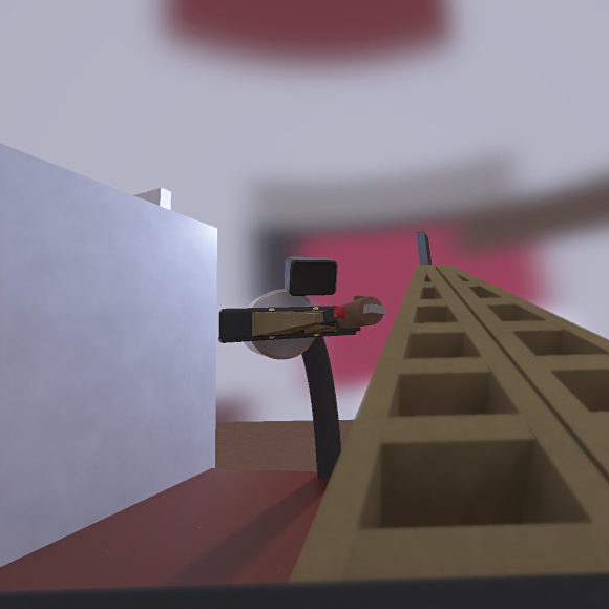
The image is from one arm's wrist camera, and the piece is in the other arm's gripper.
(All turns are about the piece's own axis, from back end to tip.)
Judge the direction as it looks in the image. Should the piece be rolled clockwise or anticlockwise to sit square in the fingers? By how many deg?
Anticlockwise, 9 degrees

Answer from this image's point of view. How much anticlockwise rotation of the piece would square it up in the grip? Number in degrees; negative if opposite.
9

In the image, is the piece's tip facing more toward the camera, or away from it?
Toward

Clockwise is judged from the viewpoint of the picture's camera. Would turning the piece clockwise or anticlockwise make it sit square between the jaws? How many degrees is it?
Anticlockwise, 9 degrees
